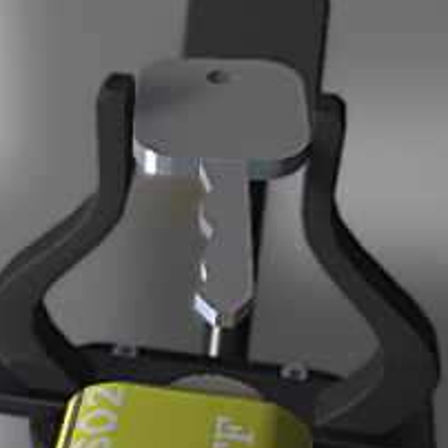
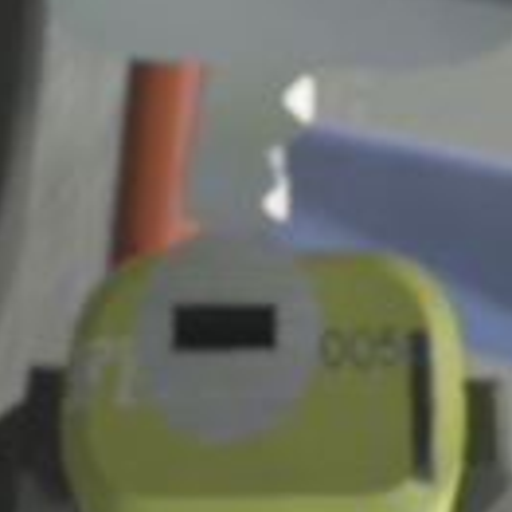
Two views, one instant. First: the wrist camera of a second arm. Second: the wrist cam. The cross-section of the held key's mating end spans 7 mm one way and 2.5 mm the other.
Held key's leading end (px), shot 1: (224,319)
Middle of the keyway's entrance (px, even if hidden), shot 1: (215,413)
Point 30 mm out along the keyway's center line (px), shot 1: (241,233)
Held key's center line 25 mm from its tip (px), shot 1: (221,183)
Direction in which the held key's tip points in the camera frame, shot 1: [-0.04, 0.66, -0.75]
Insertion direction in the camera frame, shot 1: [-0.16, 0.65, -0.74]
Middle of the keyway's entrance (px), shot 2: (224,327)
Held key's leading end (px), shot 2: (226,213)
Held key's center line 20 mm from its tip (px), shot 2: (259,91)
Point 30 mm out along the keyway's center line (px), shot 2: (209,163)
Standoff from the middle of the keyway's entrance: 10.8 mm
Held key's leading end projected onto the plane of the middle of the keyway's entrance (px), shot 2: (230,268)
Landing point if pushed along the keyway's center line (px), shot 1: (213,393)
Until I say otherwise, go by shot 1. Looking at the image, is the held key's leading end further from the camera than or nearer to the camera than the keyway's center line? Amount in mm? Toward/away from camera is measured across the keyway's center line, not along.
3.6 mm nearer
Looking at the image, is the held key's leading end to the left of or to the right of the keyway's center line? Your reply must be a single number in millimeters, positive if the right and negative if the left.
-0.5
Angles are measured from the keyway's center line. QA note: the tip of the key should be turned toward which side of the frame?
Left
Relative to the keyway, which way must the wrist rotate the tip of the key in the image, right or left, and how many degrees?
Left, 7.1 degrees
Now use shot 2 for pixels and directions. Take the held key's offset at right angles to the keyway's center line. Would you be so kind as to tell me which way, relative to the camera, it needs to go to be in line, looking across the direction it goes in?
Toward the camera
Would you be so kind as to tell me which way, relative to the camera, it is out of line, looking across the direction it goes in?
Away from the camera
